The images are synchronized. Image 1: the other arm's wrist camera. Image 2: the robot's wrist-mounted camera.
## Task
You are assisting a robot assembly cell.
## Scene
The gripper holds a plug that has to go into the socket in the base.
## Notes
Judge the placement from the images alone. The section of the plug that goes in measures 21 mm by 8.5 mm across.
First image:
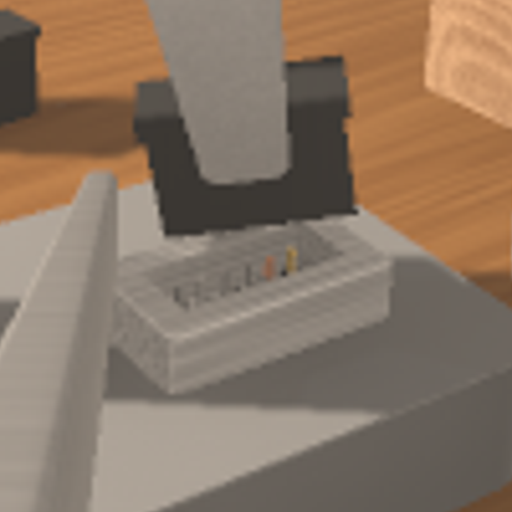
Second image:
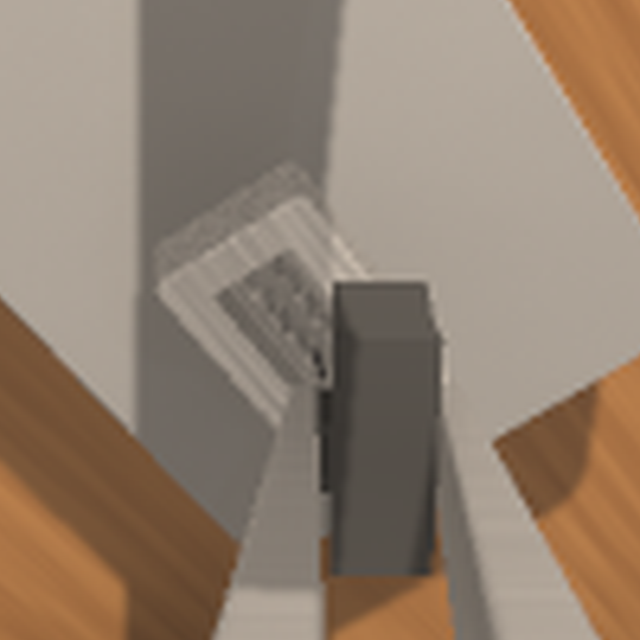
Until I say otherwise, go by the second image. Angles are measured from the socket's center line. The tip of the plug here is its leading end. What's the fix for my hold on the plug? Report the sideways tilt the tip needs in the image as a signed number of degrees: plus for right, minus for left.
-5°
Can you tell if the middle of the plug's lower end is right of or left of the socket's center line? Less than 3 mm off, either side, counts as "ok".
Right
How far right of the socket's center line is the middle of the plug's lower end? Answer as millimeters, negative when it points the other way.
5
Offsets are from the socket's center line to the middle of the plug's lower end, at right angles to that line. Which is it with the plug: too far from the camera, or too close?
Too far from the camera, 3 mm.
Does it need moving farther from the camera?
No.
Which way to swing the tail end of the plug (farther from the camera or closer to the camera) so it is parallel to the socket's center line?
Farther
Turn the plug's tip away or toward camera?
toward
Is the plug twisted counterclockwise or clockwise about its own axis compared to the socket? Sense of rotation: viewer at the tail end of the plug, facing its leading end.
Clockwise
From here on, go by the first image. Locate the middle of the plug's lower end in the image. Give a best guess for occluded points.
[259, 205]
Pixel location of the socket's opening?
[244, 263]
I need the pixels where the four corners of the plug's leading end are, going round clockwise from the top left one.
[166, 194], [351, 170], [357, 216], [165, 241]
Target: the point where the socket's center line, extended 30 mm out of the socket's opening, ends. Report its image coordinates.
[255, 6]
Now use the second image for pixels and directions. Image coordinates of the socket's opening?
[312, 348]
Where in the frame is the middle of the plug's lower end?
[376, 383]
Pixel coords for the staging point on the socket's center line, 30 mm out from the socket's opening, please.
[365, 563]
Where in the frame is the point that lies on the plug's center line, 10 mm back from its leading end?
[381, 433]
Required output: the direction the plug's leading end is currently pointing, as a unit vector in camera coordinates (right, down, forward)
[-0.01, -0.40, 0.92]
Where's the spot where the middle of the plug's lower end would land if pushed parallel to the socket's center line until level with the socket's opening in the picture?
[369, 358]
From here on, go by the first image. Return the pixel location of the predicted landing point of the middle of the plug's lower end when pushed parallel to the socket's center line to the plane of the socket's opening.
[258, 237]
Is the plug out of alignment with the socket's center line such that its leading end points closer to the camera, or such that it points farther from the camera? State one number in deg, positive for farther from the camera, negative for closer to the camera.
8
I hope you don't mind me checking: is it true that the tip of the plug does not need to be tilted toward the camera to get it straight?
No
